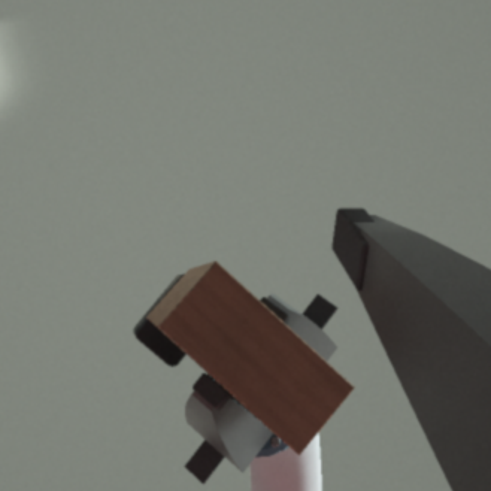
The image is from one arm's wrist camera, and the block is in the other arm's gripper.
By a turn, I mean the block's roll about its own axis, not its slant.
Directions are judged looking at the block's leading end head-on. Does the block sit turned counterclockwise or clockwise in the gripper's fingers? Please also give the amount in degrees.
clockwise, 3 degrees
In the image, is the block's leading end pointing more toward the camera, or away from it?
toward
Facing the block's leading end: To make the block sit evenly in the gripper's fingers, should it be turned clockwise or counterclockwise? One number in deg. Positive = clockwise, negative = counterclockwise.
-3
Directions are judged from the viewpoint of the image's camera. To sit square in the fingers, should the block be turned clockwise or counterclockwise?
counterclockwise
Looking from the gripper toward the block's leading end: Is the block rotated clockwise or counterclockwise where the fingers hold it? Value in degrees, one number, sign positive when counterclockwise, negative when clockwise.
3
